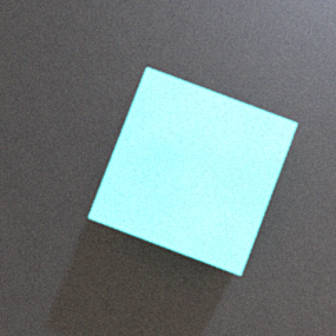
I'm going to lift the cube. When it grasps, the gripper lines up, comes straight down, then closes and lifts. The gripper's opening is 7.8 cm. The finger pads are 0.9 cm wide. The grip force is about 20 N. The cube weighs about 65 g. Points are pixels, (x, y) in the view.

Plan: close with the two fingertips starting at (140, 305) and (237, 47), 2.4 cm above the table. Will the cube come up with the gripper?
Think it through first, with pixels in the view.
Way in: clear.
The fingers overlap it by 1.8 cm from their tips.
Width at the pads: 4.0 cm
Once gripped, the pads press on it head-on.
Weight: about 65 g
Center of mass: (196, 175), 0.2 cm horizontally from the middle of where it's gripped
The pads can hold that.
Answer: Yes
